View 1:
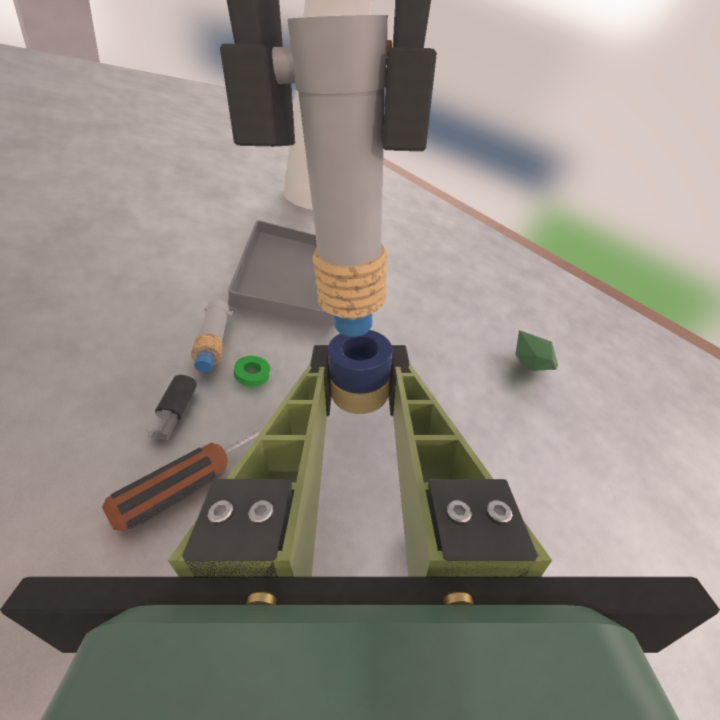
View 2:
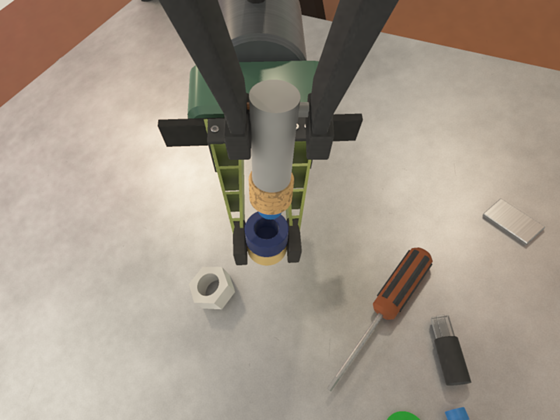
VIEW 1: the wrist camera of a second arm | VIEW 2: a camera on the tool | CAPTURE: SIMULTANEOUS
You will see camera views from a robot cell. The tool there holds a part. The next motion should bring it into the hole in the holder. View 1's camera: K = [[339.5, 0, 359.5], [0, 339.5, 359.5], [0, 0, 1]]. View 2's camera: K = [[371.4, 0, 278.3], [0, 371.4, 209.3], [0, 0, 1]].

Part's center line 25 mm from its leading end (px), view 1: [349, 252]

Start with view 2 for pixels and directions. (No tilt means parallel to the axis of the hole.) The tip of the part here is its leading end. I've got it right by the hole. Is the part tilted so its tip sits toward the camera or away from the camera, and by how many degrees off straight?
Tip toward the camera, 2.7°

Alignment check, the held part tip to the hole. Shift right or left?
Left
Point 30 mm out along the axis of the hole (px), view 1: [360, 268]
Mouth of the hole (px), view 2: [266, 227]
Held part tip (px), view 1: [353, 324]

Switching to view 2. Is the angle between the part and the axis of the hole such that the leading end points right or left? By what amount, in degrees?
1.5 degrees left

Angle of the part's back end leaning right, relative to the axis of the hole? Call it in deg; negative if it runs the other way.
1.5
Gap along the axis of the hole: 12.3 mm
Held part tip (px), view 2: [270, 209]
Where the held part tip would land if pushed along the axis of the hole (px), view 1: [353, 353]
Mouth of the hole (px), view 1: [360, 347]
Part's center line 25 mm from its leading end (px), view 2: [271, 177]
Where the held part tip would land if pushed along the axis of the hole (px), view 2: [270, 221]

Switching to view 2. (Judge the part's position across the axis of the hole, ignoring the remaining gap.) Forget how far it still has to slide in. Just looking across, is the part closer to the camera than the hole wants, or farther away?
farther away
